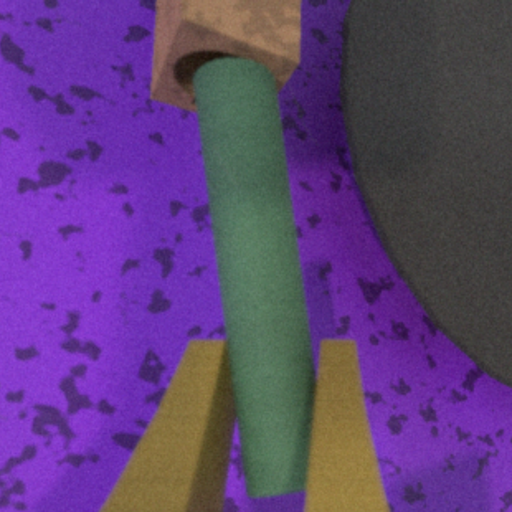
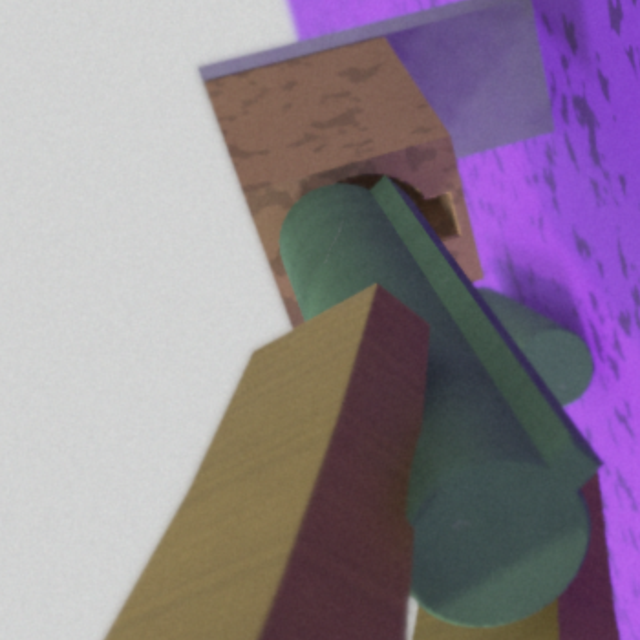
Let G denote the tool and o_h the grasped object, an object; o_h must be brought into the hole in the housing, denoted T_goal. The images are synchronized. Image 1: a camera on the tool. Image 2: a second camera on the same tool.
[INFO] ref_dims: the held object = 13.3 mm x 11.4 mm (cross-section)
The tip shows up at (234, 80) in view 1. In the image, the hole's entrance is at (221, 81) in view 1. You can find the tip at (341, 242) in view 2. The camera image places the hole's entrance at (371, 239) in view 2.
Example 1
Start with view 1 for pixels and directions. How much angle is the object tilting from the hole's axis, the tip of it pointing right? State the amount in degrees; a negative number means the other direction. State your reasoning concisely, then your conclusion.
Tip at (234, 80)
50 mm back along its center line: (280, 426)
If it were straight, that would be at (220, 429)
The difference has a component of 60.8 px right
At about 7.62 px/mm, that's 60.8 / 7.62 = 8.0 mm
Its rear end leans asin(8.0 / 50) = 9° that way, so its tip points left
Answer: -9
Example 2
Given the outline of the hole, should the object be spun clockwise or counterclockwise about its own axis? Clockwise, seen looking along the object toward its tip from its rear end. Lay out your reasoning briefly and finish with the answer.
Across its tip, its midline runs from (195, 85) to (274, 75)
Matched to the hole, that would run from (194, 73) to (272, 87)
So it's rolled about 31° counterclockwise
Answer: Clockwise
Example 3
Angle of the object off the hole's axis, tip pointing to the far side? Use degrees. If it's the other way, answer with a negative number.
-3
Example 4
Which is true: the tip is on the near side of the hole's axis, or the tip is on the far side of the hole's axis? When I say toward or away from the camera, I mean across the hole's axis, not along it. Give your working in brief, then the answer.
View 1: tip at (234, 80), hole at (221, 81)
View 2: tip at (341, 242), hole at (371, 239)
Let g be the gap along the axis, d the offset away from view 1's camera, and s the offset to the right in view 1
s ≈ 1.8 mm
In view 1 it looks -0.5 mm out along the axis: 0.83 g + 0.56 d - 0.01 s = -0.5
In view 2 it looks -2.6 mm across the axis (right is positive): 0.99 d - 0.13 s = -2.6
Solving: g = 1.0 mm, d = -2.4 mm
Answer: Near side
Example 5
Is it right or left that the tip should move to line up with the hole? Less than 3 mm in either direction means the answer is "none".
none
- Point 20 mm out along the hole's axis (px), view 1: (216, 211)
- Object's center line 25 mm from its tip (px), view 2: (390, 336)
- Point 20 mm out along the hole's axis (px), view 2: (421, 343)
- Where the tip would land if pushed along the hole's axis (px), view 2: (339, 237)
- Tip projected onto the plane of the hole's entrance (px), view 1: (235, 73)
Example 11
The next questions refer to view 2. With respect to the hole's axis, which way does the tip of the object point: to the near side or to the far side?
Far side
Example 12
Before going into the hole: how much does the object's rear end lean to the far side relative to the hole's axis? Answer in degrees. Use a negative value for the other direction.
-9
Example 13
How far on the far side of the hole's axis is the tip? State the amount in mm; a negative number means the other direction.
-1.4
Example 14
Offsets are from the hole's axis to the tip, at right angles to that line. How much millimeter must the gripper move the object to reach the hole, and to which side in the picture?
2.6 mm to the right
